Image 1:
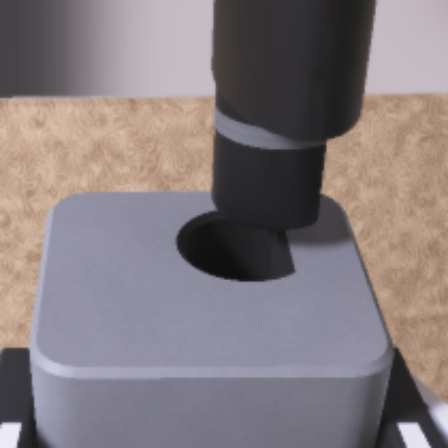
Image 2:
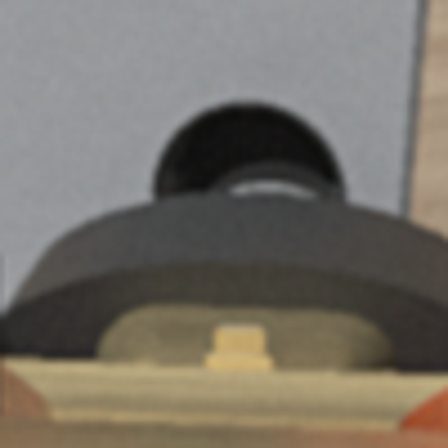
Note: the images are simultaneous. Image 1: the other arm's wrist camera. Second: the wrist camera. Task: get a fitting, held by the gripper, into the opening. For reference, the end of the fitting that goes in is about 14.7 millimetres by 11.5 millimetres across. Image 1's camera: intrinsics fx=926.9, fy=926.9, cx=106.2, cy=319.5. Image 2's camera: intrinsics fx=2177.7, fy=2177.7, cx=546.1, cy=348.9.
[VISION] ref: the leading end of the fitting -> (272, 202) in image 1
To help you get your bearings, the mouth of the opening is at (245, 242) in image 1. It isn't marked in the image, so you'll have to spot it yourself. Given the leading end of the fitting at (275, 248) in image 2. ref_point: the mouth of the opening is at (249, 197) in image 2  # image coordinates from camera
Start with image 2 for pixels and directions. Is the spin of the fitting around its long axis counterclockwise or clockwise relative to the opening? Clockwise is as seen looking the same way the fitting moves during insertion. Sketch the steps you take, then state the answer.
Across its tip, its midline runs from (191, 244) to (358, 251)
Matched to the opening, that would run from (191, 241) to (358, 255)
So it's rolled about 2° counterclockwise
So: Counterclockwise
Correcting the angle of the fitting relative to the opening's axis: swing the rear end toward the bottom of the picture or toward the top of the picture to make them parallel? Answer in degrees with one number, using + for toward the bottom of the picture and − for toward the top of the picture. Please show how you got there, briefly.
Tip at (275, 248)
50 mm back along its center line: (238, 420)
If it were straight, that would be at (200, 421)
The difference has a component of 0.1 px toward the top of the picture
At about 15.53 px/mm, that's 0.1 / 15.53 = 0.0 mm
Its rear end leans asin(0.0 / 50) = 0° that way
So: 0
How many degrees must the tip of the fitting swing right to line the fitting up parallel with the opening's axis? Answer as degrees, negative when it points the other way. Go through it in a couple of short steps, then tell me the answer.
Tip at (275, 248)
50 mm back along its center line: (238, 420)
If it were straight, that would be at (200, 421)
The difference has a component of 37.7 px right
At about 16.27 px/mm, that's 37.7 / 16.27 = 2.3 mm
Its rear end leans asin(2.3 / 50) = 3° that way, so its tip points left
So: 3
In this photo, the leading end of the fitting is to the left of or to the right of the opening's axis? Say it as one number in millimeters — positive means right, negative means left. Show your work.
Tip at (275, 248), opening at (249, 197)
Gap along the axis ≈ 3.9 mm
Pushed straight in, it lands at (279, 238)
Its miss has a component of 28.9 px right
Scale that way ≈ 11.75 px/mm
Offset = 28.9 / 11.75 = 2.5 mm
So: 2.5
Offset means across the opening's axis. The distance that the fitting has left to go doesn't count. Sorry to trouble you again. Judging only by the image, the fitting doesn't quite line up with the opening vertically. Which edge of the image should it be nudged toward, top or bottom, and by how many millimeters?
Top, 3.6 mm
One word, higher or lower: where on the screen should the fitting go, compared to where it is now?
higher
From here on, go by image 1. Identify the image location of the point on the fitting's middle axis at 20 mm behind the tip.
(286, 36)
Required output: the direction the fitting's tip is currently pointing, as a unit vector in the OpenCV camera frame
[0.03, 0.82, 0.56]
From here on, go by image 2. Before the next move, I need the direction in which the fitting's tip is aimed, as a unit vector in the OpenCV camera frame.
[-0.07, -0.26, 0.96]
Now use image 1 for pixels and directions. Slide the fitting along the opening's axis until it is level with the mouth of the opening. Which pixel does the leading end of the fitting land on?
(269, 230)
